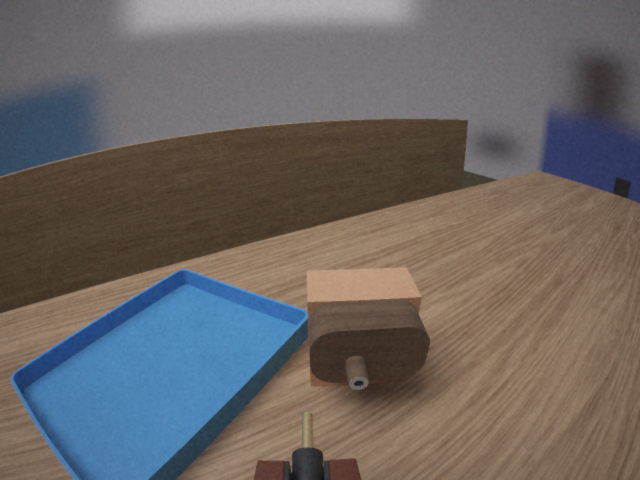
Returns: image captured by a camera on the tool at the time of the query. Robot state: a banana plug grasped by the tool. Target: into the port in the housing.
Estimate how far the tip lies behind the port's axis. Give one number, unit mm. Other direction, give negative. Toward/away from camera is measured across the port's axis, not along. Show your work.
Tip at (307, 413), port at (358, 383)
Gap along the axis ≈ 23.9 mm
Pushed straight in, it lands at (306, 369)
Its miss has a component of 19.0 px toward the viewer
Scale that way ≈ 1.53 px/mm
Offset = 19.0 / 1.53 = 12.4 mm
Answer: -12.4
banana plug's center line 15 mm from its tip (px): (307, 447)
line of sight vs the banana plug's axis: 53°
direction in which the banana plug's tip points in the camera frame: [-0.03, -0.41, 0.91]
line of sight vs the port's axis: 49°
